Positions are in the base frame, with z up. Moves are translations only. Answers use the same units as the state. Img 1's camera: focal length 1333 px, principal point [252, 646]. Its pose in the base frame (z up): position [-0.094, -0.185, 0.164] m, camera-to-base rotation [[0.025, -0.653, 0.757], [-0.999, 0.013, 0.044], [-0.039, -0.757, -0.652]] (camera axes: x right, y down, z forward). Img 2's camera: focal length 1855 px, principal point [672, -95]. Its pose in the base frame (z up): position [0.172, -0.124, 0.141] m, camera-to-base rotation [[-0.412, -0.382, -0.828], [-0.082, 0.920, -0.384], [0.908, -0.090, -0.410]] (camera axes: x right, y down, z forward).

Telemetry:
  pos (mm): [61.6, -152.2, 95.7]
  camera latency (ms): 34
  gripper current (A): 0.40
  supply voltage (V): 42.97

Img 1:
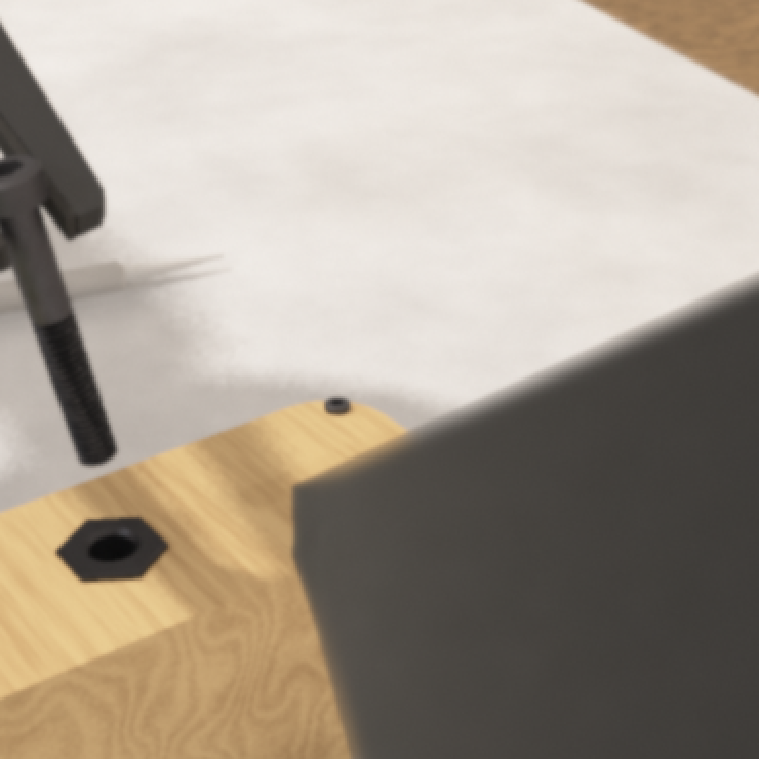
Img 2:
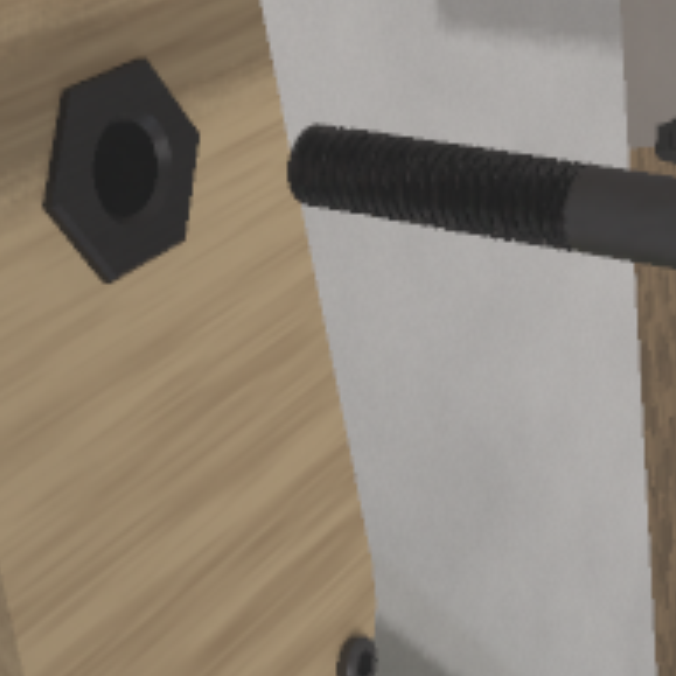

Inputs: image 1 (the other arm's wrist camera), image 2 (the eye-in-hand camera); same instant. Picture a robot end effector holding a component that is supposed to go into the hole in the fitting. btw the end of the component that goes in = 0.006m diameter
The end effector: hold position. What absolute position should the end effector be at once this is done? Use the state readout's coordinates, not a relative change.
[61.6, -152.2, 95.7]
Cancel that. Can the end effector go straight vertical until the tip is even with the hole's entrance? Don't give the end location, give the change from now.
[0.0, 0.0, -15.9]
